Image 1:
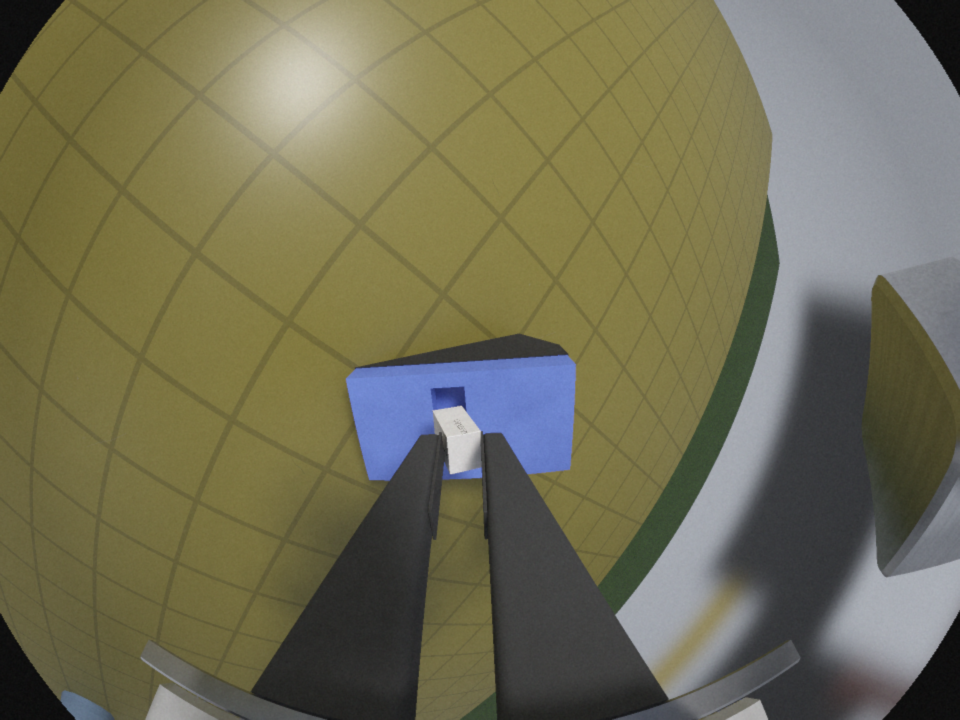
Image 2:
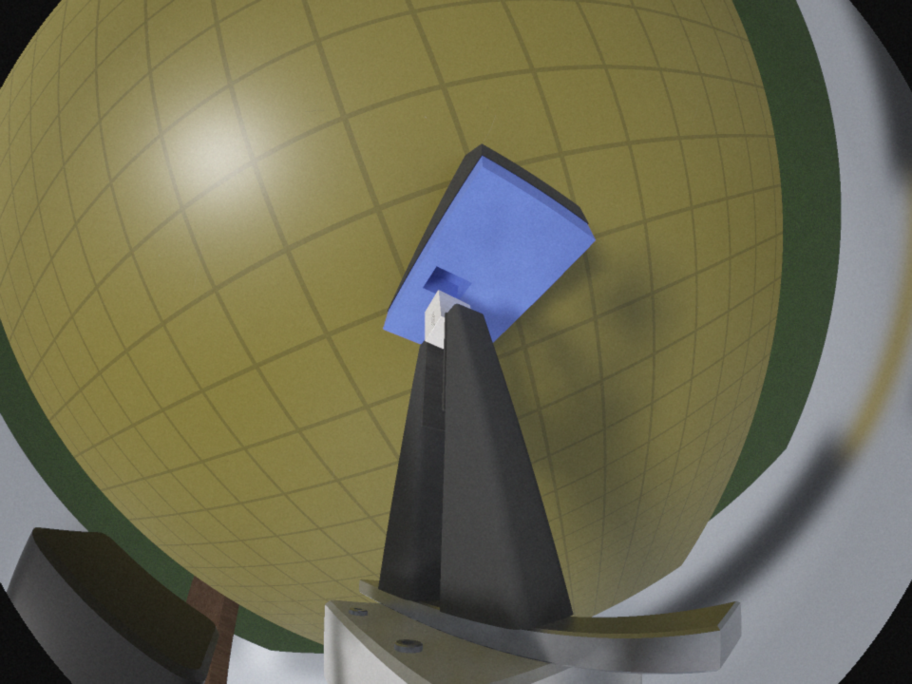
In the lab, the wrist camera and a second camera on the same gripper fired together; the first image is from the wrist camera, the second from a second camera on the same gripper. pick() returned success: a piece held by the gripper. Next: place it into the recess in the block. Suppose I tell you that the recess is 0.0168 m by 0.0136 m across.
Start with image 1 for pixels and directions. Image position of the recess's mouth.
[449, 406]

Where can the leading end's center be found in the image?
[448, 425]

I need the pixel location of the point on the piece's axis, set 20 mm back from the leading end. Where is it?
[464, 451]

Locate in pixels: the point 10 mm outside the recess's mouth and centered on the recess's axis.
[447, 417]

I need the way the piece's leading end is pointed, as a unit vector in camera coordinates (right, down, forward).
[-0.33, -0.24, 0.91]

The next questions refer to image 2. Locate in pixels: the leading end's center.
[447, 308]

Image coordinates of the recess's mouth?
[447, 285]

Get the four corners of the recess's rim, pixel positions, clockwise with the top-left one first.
[436, 266], [472, 283], [456, 303], [422, 287]

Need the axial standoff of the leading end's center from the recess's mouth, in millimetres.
13.8 mm

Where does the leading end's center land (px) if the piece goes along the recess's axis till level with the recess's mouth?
[450, 286]

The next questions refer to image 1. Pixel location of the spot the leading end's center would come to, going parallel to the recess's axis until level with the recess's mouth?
[450, 409]

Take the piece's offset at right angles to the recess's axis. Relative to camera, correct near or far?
Near

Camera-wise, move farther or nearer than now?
Nearer

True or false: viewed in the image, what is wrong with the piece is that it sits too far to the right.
True

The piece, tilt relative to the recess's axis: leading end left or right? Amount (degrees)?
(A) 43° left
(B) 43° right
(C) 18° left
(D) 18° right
C

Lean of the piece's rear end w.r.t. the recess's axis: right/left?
right

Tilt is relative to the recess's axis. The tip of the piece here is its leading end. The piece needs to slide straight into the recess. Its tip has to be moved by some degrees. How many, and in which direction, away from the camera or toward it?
4 degrees, toward the camera.

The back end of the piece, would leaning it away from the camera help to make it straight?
Yes

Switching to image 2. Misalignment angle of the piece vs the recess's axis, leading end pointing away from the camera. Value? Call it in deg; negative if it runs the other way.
17

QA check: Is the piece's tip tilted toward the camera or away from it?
The tip is tilted 17° away from the camera.
